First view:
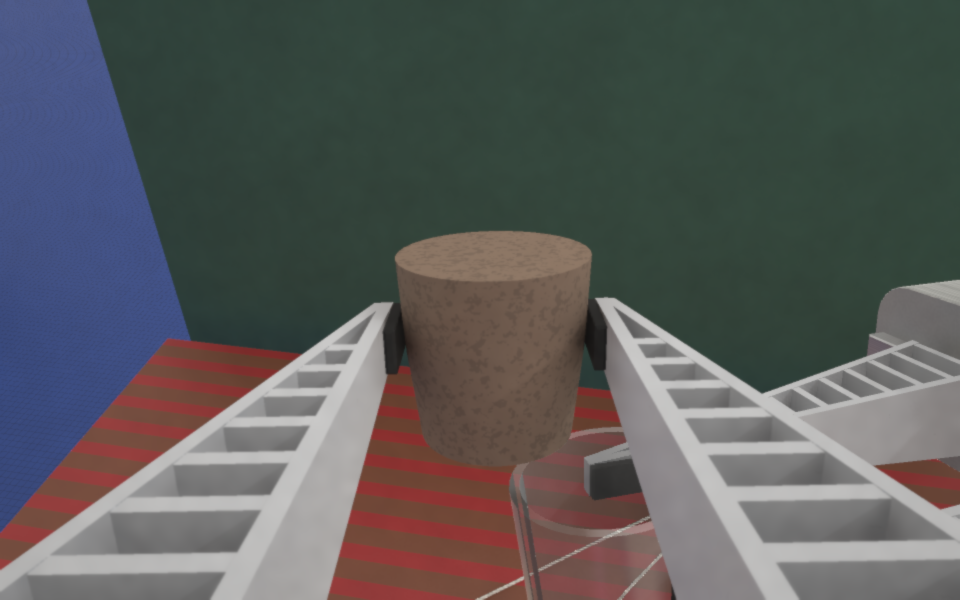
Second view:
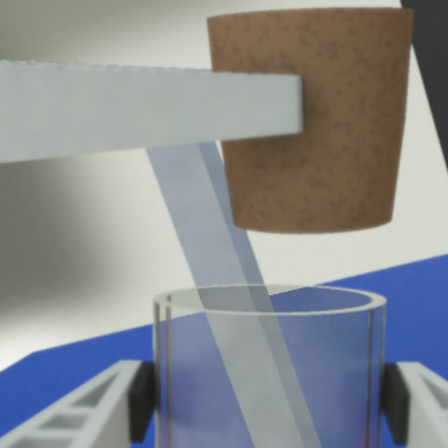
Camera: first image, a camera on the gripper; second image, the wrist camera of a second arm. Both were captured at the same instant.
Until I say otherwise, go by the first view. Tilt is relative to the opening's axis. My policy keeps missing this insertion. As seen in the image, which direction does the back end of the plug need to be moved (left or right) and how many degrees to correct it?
Left, 8 degrees

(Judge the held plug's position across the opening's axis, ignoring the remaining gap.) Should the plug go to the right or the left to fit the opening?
It should go to the right.

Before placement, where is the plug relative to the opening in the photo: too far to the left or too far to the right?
It's too far to the left.

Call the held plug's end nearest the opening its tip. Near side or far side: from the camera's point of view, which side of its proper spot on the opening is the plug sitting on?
Far side
